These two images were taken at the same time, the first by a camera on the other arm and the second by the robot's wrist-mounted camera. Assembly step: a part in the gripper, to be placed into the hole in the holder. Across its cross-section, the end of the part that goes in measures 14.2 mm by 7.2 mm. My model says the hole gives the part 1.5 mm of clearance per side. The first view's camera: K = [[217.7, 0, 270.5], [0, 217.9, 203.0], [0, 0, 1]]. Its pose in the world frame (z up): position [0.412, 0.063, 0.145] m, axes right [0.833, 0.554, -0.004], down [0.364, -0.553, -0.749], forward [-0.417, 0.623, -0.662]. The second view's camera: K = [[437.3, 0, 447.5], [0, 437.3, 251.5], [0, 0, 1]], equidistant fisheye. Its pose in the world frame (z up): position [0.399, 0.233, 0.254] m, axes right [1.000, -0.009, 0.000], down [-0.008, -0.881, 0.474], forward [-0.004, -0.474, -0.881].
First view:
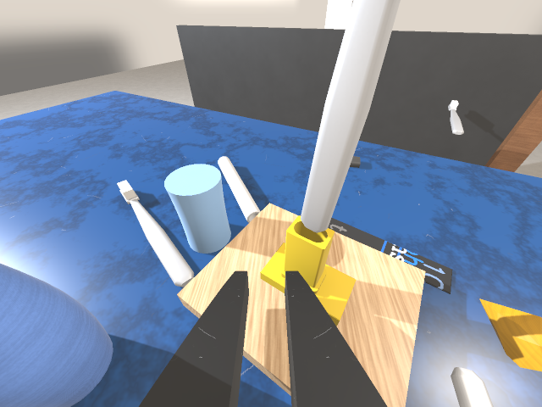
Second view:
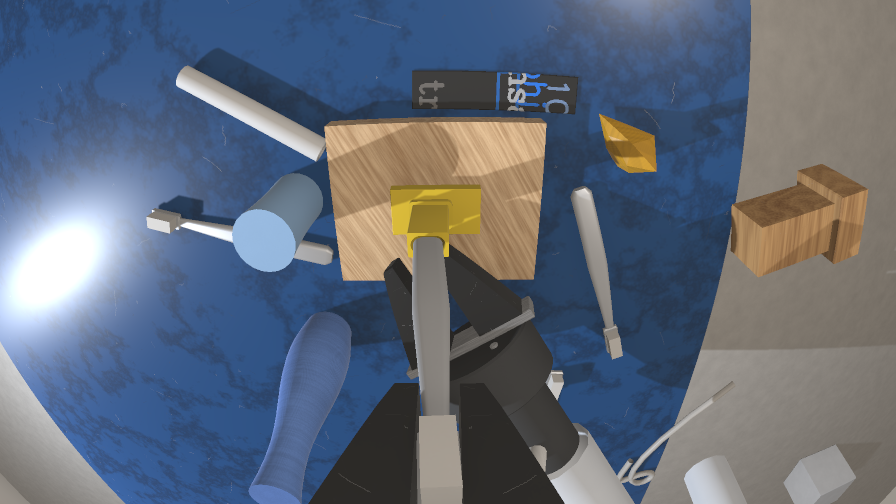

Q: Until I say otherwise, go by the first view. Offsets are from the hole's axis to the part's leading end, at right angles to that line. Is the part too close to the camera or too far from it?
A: Too far
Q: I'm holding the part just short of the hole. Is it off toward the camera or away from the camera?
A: It's off away from the camera.
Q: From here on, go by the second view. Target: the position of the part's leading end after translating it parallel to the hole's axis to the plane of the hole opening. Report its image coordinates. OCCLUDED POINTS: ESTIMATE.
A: (427, 240)
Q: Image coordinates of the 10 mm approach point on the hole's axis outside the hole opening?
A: (427, 254)
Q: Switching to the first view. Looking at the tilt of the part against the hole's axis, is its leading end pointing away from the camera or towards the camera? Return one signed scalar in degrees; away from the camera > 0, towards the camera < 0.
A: 0
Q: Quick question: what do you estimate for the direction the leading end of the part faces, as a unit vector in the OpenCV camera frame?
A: [-0.06, 0.74, 0.68]
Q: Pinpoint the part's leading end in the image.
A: (312, 227)
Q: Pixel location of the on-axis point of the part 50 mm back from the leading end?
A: (339, 132)
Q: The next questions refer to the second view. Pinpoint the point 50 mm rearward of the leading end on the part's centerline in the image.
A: (430, 296)
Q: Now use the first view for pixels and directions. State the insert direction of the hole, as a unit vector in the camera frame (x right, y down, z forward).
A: [0.00, 0.75, 0.66]
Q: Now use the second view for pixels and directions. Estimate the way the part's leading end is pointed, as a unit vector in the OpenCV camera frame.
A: [-0.06, -0.46, 0.89]
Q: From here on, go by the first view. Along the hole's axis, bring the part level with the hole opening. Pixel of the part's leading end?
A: (312, 227)
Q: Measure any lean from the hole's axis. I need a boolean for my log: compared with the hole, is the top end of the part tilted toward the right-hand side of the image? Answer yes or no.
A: yes
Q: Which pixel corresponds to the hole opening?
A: (310, 231)
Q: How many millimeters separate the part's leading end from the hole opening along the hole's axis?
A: 0 mm
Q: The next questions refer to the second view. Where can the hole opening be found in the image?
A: (428, 245)
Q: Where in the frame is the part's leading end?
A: (427, 240)
